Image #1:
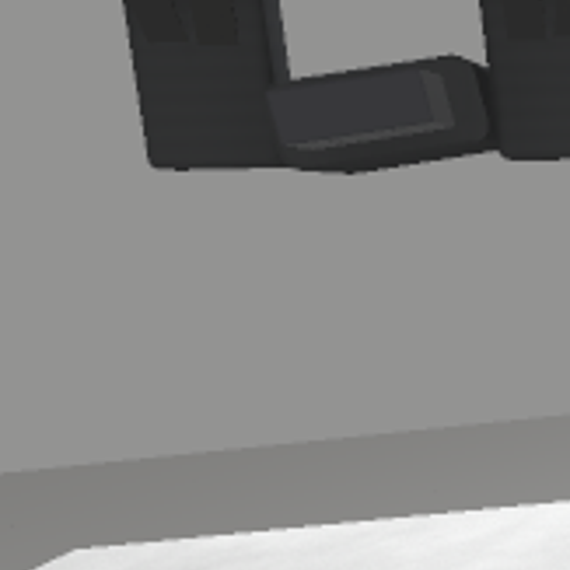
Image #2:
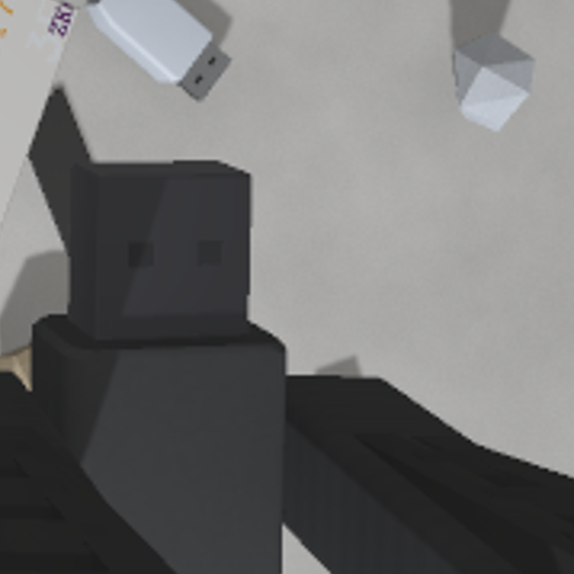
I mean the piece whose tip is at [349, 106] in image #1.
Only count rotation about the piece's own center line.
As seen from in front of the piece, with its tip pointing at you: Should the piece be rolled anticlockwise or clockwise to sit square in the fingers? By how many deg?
clockwise, 8.0°
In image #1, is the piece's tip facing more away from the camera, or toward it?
toward
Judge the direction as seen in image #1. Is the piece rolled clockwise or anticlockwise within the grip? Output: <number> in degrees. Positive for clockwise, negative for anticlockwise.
-8.0
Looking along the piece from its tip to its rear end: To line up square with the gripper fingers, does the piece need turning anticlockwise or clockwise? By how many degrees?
clockwise, 8.0°
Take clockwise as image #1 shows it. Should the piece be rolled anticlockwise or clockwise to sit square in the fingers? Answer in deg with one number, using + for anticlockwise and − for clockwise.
-8.0
